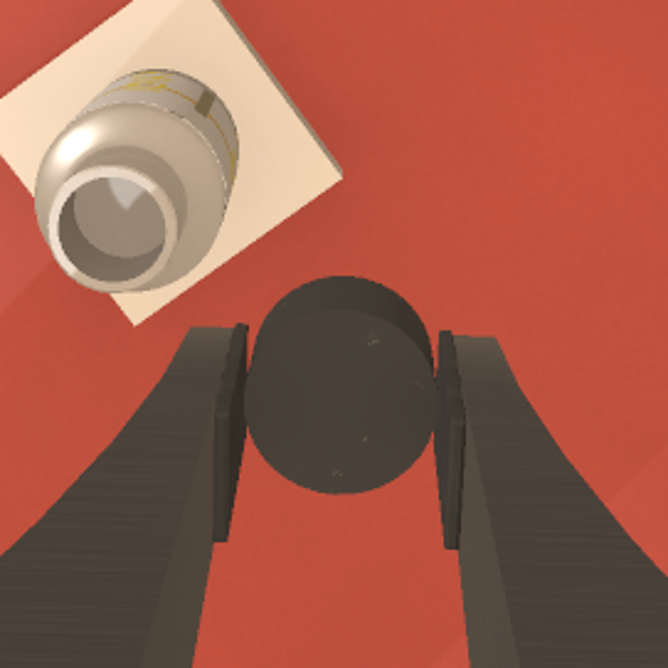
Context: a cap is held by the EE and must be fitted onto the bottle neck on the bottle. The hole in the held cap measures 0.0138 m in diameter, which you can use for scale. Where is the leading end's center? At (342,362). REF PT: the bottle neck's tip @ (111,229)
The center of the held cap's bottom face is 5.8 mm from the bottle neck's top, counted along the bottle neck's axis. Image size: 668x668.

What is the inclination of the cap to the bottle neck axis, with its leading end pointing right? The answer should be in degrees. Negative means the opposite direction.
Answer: +1

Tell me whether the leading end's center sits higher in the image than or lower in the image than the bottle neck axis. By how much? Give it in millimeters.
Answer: lower, 11.2 mm

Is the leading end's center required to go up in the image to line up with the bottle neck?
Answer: yes

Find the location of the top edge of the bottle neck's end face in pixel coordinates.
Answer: (109,165)

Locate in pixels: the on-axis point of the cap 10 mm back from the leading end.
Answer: (341,395)

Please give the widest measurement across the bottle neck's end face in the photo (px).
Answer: 133 px

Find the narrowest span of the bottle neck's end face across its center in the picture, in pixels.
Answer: 127 px

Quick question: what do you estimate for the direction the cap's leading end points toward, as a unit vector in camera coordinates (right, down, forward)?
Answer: [-0.01, -0.26, 0.96]

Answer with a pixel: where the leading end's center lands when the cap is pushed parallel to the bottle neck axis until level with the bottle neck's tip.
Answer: (342,345)

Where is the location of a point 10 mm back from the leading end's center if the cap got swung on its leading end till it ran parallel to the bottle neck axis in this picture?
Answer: (343,393)

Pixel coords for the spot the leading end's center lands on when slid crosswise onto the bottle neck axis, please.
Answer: (104,242)
